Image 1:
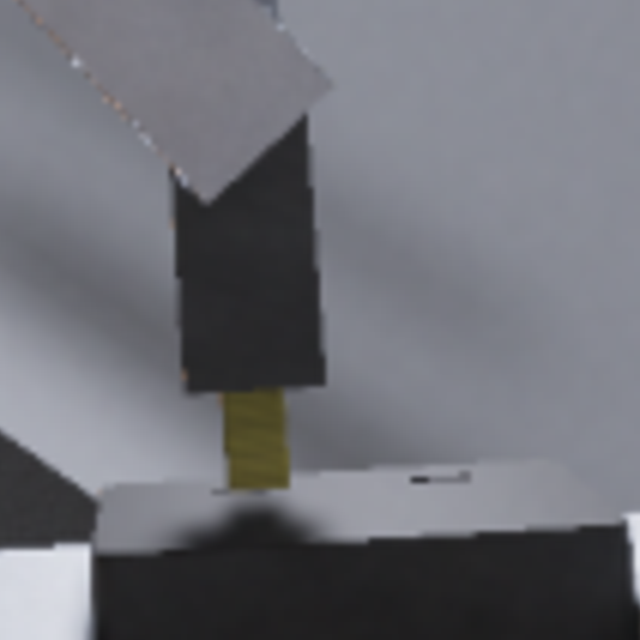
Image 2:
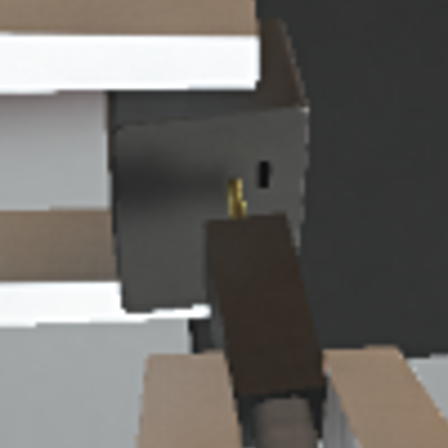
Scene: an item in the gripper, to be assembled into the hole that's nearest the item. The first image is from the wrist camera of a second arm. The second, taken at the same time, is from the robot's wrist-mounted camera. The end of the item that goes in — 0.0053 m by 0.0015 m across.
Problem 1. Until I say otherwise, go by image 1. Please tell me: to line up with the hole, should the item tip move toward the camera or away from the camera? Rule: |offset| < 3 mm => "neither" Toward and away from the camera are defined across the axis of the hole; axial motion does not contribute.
Away

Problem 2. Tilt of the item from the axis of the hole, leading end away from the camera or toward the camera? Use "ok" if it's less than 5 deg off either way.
ok

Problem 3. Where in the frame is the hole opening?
(243, 490)

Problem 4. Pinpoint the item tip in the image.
(259, 488)

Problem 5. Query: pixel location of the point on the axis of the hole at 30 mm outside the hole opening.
(220, 134)

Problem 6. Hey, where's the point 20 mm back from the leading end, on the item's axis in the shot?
(242, 241)

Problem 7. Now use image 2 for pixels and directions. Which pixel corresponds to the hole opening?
(263, 175)

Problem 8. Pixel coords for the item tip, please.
(232, 190)

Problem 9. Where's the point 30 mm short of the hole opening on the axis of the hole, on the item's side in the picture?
(313, 389)

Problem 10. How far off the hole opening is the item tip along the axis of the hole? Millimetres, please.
0.9 mm

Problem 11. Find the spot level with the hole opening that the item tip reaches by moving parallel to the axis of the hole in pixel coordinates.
(231, 184)

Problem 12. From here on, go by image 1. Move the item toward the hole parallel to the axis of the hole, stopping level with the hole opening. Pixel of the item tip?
(259, 500)

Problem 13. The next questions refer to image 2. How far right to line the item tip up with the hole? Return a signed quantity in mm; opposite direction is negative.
4.4

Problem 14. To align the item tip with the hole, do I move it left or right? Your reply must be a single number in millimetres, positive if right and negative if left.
4.4
